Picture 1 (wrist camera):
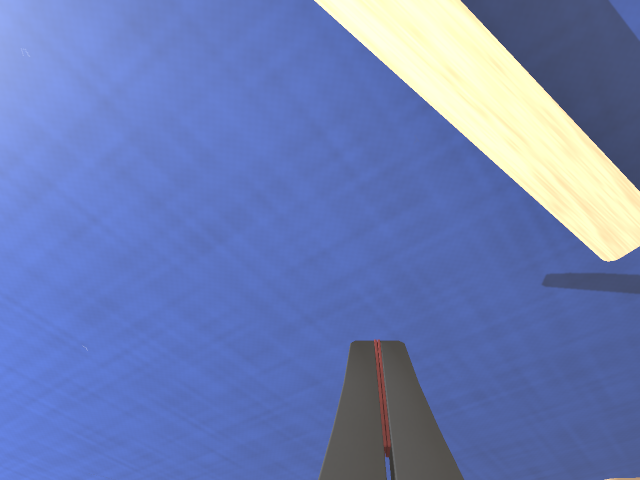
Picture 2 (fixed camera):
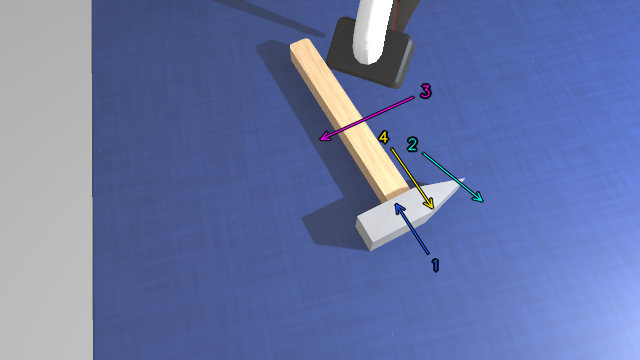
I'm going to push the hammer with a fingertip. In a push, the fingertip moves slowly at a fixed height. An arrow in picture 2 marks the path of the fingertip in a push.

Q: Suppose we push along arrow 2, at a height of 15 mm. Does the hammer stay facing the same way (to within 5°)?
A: No.
